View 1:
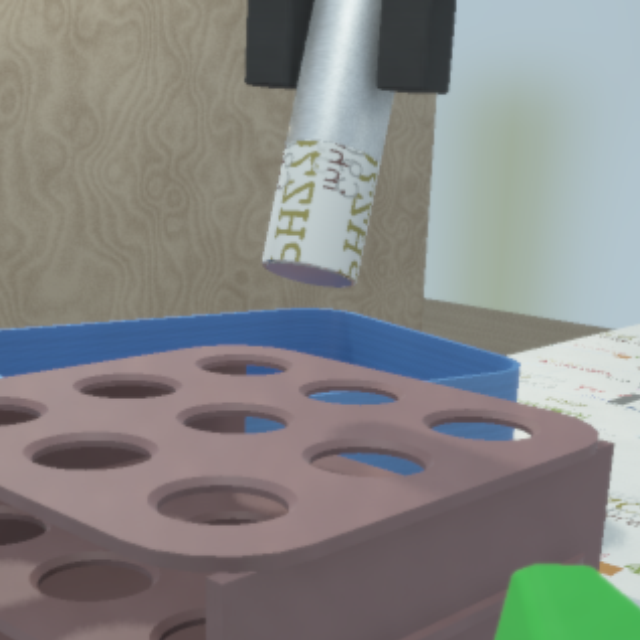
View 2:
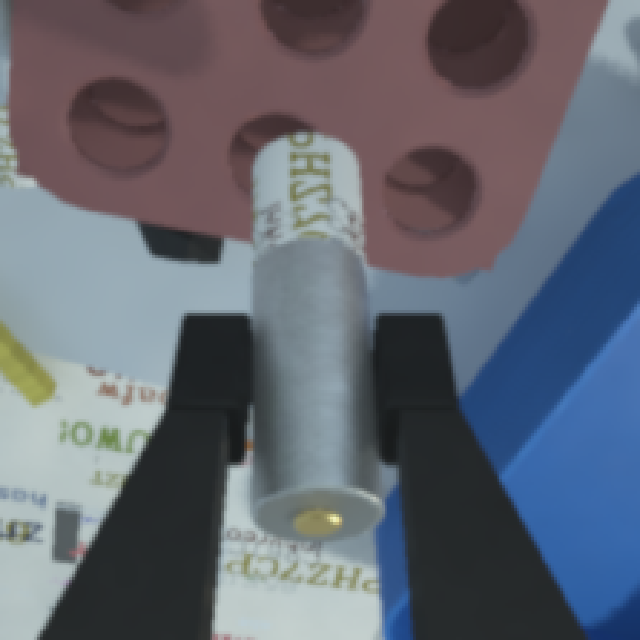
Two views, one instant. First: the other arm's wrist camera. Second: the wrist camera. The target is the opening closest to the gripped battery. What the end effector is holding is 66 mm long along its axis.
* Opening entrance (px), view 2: (275, 161)
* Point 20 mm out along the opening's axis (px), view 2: (273, 207)
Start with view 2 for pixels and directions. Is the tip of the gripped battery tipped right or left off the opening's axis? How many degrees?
Left, 2°
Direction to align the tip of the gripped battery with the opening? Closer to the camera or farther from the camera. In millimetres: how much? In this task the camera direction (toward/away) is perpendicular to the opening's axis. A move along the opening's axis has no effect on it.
Farther, 8.8 mm
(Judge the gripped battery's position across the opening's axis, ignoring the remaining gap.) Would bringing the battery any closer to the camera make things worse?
Yes
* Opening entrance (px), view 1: (352, 391)
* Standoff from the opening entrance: 23.3 mm
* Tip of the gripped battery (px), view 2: (305, 171)
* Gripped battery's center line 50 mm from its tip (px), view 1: (360, 18)
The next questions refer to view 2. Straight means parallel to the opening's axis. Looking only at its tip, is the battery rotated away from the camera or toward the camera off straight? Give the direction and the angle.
Toward the camera, 21°
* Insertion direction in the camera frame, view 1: [-0.03, 0.95, 0.32]
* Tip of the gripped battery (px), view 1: (308, 275)
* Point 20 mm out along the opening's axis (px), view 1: (356, 291)
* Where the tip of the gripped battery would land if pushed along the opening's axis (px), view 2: (305, 120)
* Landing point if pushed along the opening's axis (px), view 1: (304, 395)
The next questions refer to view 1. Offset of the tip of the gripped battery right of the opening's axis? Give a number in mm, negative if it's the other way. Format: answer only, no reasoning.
-9.4
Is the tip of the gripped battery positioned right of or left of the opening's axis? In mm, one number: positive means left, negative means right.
9.4
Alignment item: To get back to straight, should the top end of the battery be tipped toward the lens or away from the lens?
The top end should be tipped 19° toward the lens.
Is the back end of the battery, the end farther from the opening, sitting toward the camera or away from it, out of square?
Away from it
